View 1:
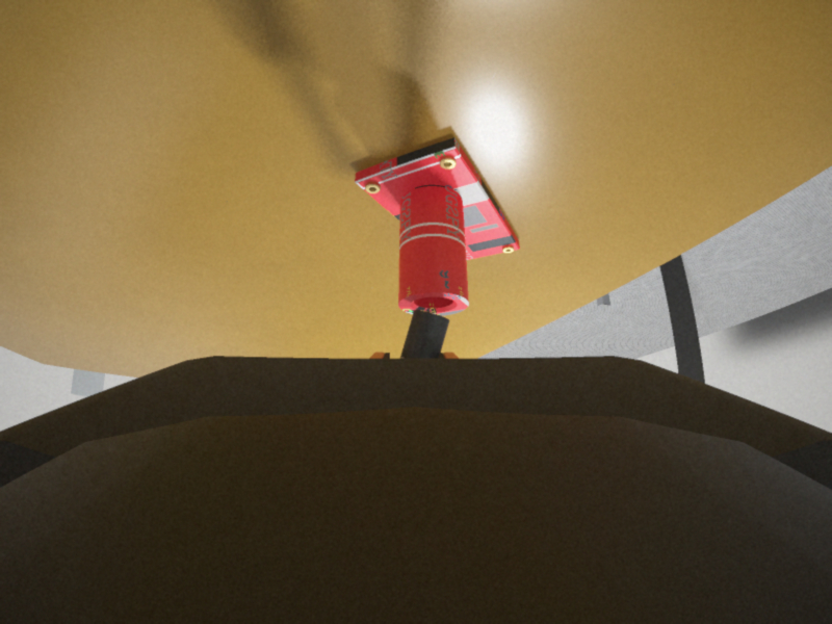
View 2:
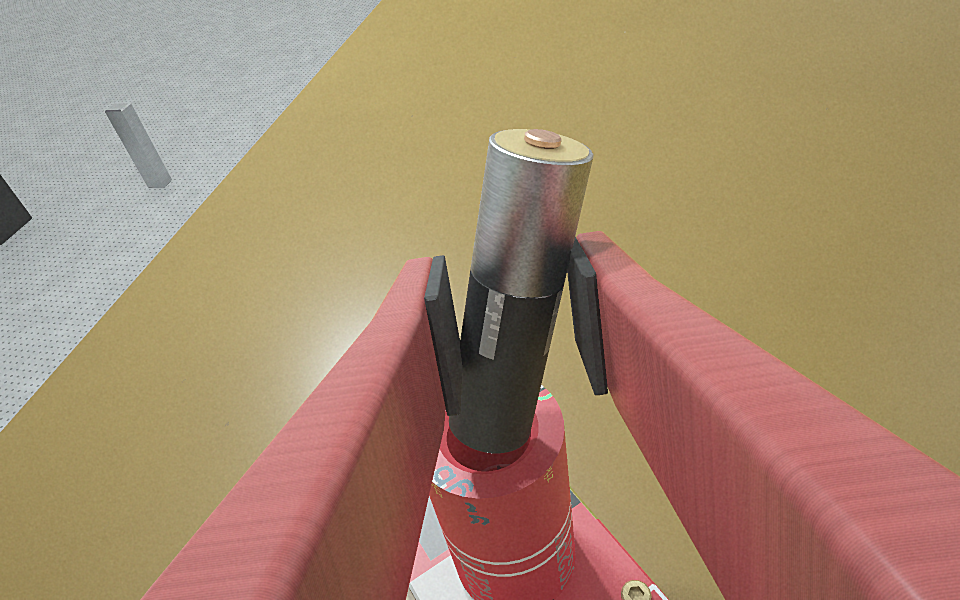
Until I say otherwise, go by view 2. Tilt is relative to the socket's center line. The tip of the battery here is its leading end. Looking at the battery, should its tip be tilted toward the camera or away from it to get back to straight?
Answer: away
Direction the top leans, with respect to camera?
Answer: Away from the camera.
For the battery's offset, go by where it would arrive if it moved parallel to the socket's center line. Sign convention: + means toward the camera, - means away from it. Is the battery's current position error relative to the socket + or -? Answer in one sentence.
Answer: The error is +.
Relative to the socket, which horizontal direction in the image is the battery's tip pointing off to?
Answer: Left
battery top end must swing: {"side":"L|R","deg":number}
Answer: {"side":"L","deg":18}
